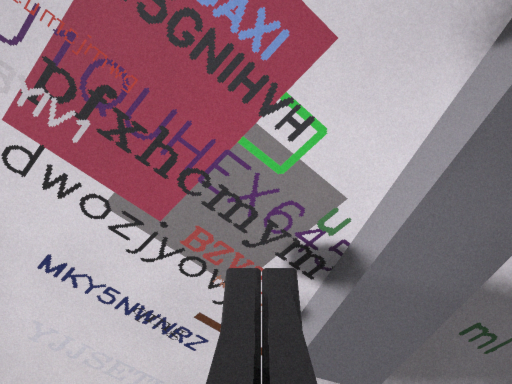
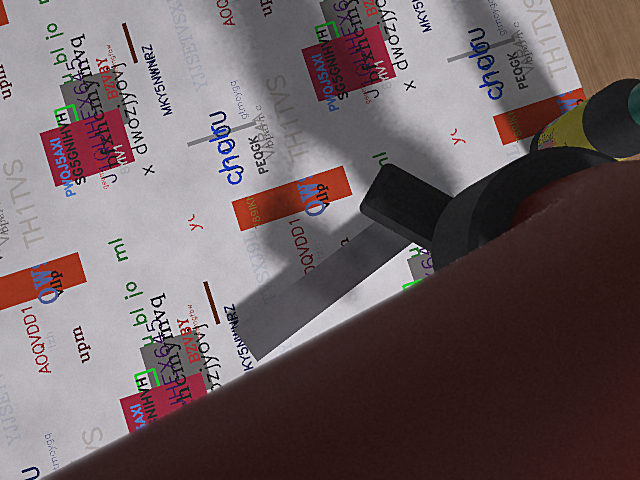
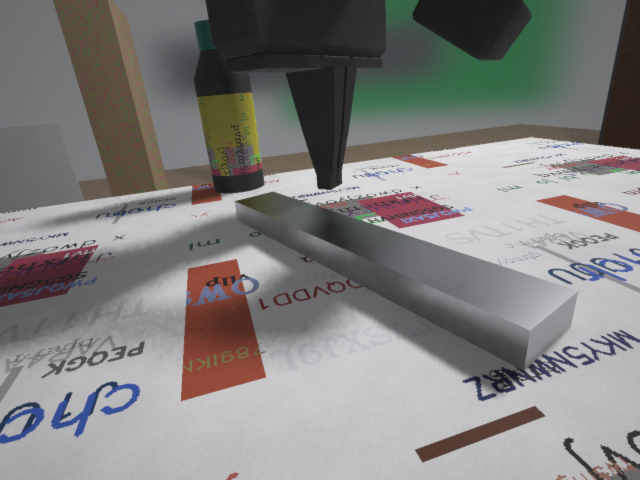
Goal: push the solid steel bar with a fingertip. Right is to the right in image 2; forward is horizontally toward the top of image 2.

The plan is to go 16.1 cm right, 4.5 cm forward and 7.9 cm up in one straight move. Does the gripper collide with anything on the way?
No
